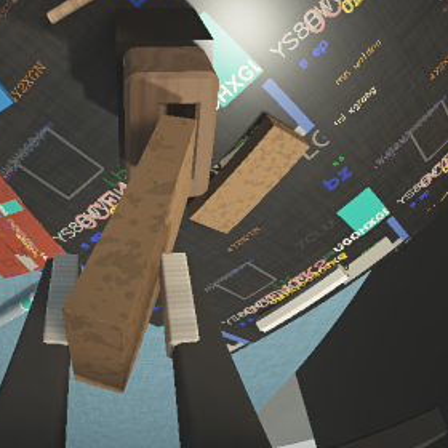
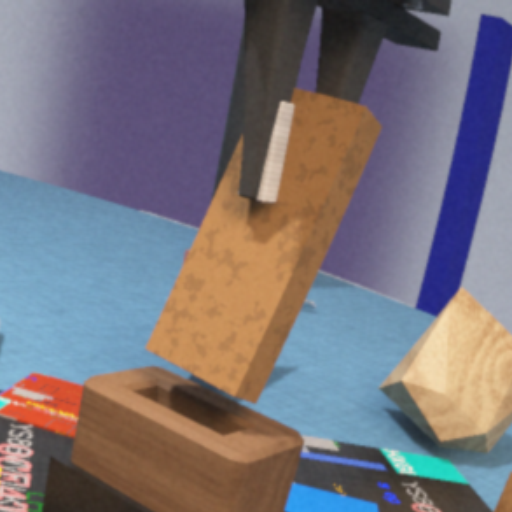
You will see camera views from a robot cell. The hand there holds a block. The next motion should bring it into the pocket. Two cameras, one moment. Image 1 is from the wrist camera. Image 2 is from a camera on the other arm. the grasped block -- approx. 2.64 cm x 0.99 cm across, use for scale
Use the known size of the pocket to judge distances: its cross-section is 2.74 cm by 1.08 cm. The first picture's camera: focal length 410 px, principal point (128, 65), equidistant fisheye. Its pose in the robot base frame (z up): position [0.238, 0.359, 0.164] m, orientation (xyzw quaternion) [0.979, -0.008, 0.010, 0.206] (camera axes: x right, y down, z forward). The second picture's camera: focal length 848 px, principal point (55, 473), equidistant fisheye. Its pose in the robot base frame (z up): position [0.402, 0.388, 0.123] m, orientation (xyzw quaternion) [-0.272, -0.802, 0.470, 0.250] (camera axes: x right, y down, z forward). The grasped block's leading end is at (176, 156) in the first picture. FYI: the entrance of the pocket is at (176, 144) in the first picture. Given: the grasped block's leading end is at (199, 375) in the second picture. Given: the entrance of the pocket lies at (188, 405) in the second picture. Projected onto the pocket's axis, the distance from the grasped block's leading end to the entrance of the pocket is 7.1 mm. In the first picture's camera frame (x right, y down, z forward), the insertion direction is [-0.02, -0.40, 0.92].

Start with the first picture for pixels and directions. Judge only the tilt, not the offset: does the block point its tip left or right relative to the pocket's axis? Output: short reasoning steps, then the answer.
Tip at (176, 156)
50 mm back along its center line: (126, 285)
If it were straight, that would be at (204, 299)
The difference has a component of 73.0 px left
At about 5.02 px/mm, that's 73.0 / 5.02 = 14.5 mm
Its rear end leans asin(14.5 / 50) = 17° that way, so its tip points right
So: Right

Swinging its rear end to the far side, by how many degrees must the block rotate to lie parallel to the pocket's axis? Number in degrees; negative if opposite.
7
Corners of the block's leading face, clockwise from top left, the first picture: (162, 114), (196, 119), (188, 194), (157, 188)
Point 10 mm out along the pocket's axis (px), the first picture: (180, 163)
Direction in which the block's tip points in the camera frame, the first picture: [0.29, -0.34, 0.90]
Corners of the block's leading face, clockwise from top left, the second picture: (144, 348), (168, 357), (256, 404), (234, 396)
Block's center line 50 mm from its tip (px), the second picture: (292, 172)
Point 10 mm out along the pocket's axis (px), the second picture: (197, 363)
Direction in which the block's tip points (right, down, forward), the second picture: [-0.40, 0.88, 0.24]
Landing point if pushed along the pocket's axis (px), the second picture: (193, 405)
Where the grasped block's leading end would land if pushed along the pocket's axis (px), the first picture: (173, 142)

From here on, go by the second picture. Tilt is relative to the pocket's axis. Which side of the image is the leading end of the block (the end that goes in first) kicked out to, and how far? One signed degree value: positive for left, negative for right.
13°

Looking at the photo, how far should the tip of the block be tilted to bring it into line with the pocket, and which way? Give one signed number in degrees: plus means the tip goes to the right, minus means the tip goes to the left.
13°
